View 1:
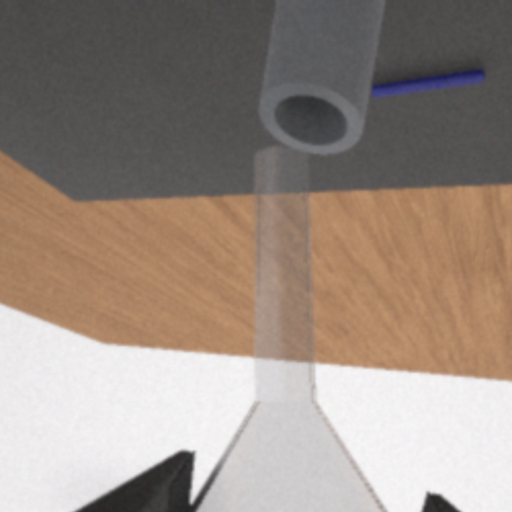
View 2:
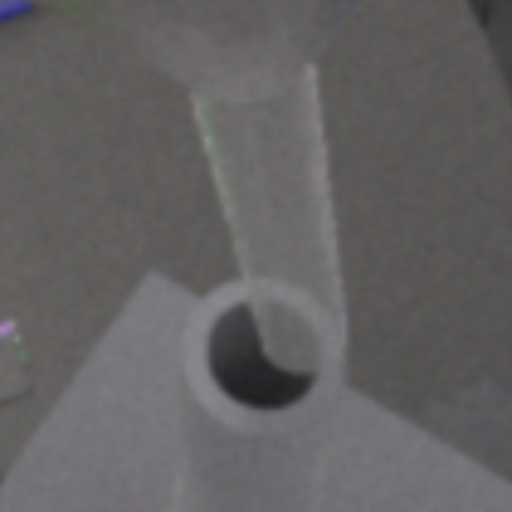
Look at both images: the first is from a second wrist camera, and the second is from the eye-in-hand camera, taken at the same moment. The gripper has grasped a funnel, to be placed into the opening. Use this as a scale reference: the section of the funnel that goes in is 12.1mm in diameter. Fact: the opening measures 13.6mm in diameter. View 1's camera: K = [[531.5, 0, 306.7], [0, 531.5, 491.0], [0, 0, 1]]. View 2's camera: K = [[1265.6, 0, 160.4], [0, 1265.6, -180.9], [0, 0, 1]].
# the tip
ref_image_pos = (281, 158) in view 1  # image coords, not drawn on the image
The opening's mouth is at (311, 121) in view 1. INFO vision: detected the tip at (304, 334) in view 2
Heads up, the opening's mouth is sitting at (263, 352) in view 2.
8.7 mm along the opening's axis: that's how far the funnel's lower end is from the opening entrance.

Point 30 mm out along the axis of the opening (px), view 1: (283, 285)
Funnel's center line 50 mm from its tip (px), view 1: (286, 437)
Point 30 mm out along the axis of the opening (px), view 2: (278, 211)
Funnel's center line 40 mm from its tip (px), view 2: (251, 77)
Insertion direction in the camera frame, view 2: [0.00, 0.76, 0.65]
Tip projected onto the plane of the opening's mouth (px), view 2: (298, 370)
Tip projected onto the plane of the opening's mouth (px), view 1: (289, 109)
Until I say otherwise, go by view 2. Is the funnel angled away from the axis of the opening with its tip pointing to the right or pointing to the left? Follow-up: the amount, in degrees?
Right, 12 degrees
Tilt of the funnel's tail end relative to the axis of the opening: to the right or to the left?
Left
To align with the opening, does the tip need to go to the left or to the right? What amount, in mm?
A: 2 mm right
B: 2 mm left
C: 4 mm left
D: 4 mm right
C
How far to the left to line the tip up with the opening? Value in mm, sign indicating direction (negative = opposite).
4
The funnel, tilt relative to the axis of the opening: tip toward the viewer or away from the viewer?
Toward
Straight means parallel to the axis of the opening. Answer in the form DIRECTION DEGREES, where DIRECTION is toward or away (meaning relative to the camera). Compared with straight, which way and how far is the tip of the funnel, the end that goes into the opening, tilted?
toward 6
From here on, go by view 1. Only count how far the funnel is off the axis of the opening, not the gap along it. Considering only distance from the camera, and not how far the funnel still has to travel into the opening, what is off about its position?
It is too close to the camera
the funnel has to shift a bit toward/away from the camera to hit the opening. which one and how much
away, 2 mm
